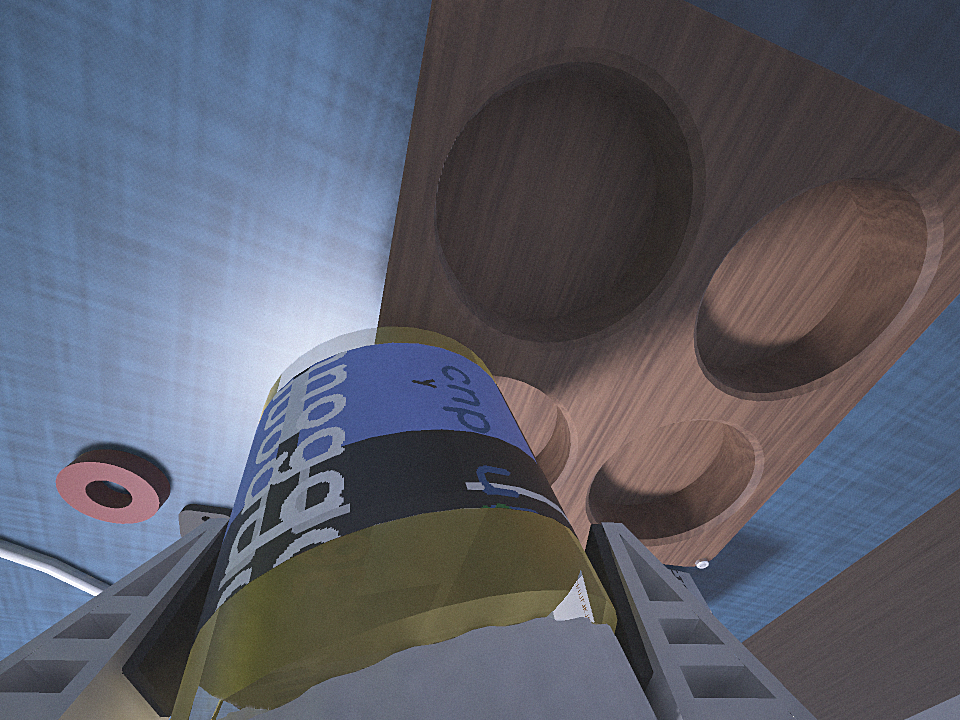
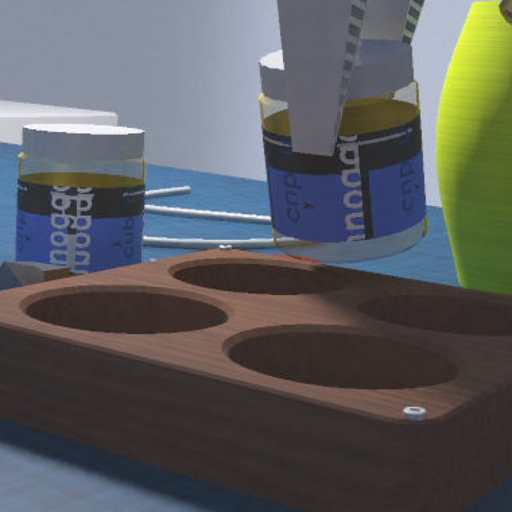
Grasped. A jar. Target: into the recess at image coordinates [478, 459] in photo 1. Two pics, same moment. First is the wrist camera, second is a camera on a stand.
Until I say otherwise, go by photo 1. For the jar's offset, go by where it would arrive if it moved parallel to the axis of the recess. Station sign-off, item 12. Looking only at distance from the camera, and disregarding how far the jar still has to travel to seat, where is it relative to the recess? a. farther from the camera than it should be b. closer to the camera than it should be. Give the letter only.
b
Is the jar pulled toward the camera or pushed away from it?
pulled
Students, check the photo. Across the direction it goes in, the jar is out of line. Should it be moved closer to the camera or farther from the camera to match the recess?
Farther
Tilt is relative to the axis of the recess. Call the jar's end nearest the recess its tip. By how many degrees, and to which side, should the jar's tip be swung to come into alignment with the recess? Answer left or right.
12 degrees, right
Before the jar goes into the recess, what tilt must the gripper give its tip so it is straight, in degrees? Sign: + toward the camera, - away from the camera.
-5°
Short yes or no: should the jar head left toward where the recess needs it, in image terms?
No
